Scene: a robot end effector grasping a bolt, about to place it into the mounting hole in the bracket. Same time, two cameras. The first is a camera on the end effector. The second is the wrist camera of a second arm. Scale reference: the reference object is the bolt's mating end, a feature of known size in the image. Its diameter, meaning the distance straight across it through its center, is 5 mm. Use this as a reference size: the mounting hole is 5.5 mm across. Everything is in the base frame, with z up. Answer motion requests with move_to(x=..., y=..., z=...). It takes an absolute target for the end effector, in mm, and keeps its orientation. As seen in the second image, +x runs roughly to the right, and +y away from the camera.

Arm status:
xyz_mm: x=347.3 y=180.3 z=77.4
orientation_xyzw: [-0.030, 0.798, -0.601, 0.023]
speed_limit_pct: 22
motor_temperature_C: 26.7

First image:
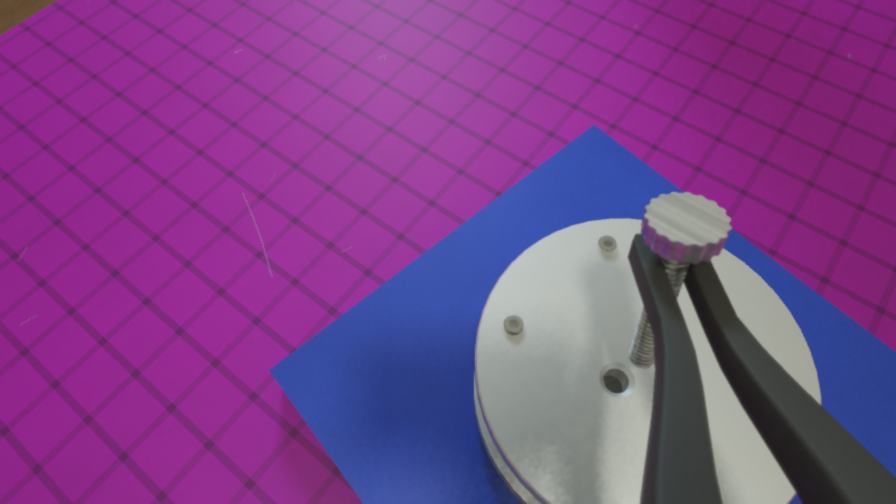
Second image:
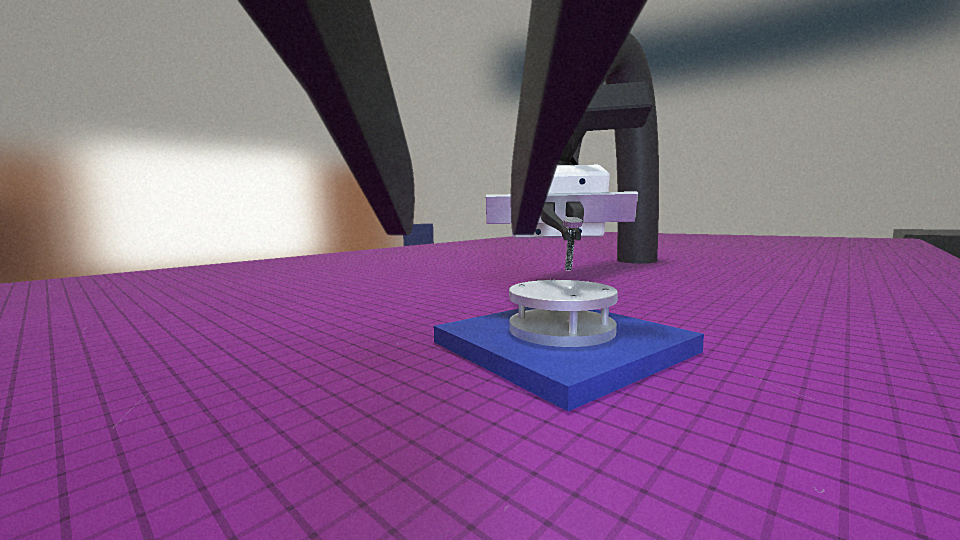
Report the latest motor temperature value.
26.7 C

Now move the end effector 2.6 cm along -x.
move_to(x=321.3, y=180.3, z=77.4)
